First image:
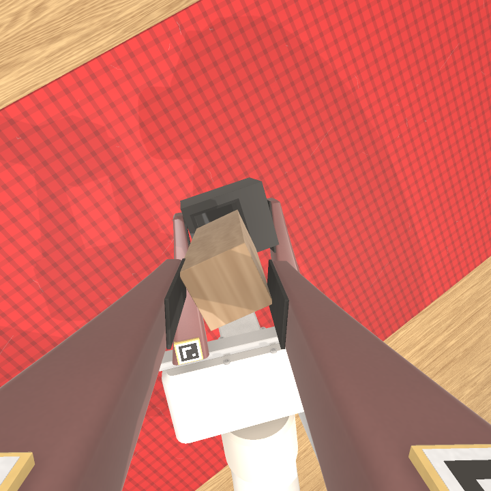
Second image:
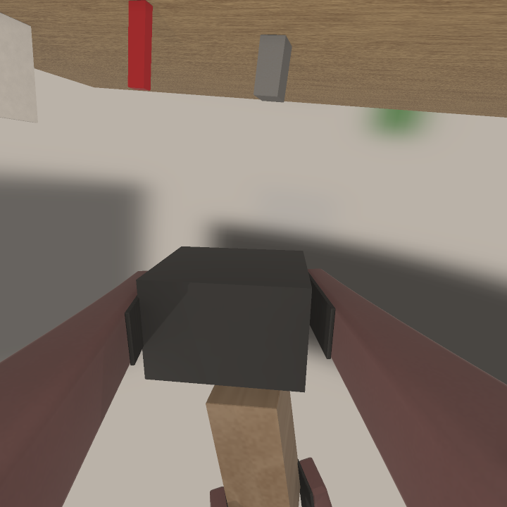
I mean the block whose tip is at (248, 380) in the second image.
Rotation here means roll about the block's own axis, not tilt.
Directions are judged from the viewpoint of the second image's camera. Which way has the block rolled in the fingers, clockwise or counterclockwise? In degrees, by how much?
clockwise, 27°
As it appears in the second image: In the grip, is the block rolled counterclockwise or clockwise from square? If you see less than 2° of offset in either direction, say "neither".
clockwise
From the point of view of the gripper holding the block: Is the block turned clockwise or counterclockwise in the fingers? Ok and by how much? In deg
counterclockwise, 27°
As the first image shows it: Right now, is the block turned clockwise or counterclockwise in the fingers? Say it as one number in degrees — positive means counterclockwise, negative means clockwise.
+27
